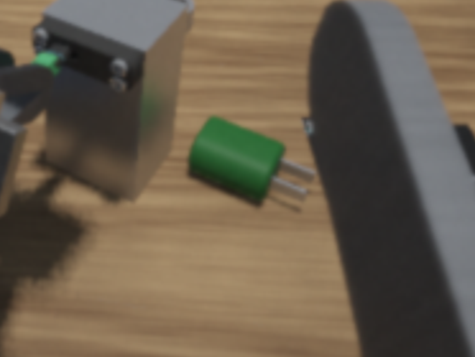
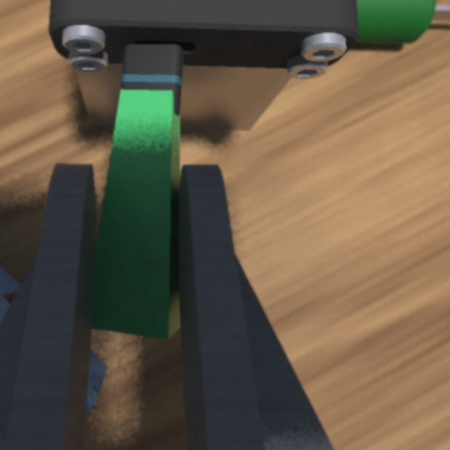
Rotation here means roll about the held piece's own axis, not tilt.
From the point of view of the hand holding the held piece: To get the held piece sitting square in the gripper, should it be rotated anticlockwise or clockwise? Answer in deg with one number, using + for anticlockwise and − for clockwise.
-16

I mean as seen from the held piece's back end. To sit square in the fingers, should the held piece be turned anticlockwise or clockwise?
Clockwise
